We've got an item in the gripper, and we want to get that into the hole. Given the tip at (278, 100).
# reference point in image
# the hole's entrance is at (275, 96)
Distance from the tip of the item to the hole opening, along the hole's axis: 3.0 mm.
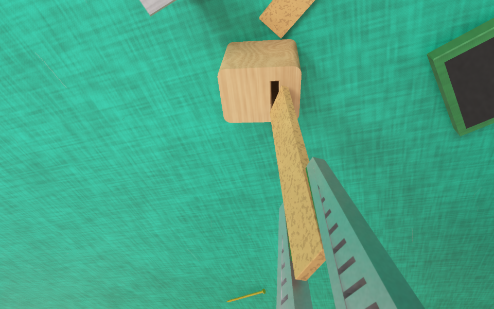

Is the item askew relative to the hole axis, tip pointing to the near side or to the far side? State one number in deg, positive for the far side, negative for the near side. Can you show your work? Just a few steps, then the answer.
If it were straight, the item would be seen about 30° from end-on
It's seen about 30° from end-on
Its rear end leans 30 - 30 = 0°
So: 0
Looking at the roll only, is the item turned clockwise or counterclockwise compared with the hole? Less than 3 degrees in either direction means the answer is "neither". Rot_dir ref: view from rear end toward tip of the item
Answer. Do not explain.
clockwise
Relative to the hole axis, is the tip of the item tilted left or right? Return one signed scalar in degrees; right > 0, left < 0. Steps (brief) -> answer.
Tip at (278, 100)
50 mm back along its center line: (293, 168)
If it were straight, that would be at (280, 170)
The difference has a component of 12.5 px right
At about 2.77 px/mm, that's 12.5 / 2.77 = 4.5 mm
Its rear end leans asin(4.5 / 50) = 5° that way, so its tip points left
So: -5
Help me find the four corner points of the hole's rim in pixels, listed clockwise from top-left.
(270, 81), (278, 81), (278, 110), (271, 110)
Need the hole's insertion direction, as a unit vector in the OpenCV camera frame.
[0.07, -0.66, 0.75]
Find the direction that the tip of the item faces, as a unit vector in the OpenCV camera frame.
[-0.02, -0.64, 0.77]
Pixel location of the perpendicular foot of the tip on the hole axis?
(275, 99)
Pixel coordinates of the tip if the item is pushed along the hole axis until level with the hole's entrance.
(278, 97)
